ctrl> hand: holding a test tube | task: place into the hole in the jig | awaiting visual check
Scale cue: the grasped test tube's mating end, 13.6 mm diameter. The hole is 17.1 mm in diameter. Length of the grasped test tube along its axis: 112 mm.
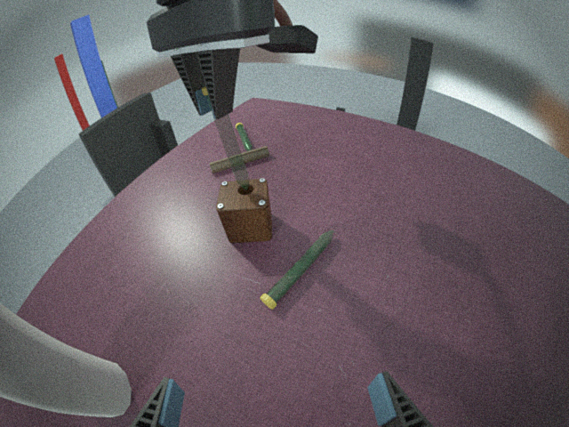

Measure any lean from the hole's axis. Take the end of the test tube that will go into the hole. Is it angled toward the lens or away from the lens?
Toward the lens
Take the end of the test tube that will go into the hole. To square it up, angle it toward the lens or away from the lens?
Away from the lens
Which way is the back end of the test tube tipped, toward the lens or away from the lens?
Away from the lens
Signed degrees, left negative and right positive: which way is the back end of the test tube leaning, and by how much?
-6°
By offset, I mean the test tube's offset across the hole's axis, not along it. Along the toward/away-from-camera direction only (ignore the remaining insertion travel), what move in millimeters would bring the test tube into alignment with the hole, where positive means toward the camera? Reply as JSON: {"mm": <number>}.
{"mm": -5}
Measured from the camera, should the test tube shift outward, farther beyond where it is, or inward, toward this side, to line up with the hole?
Outward
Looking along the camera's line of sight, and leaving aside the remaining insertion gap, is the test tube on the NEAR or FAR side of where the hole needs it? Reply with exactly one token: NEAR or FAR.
NEAR
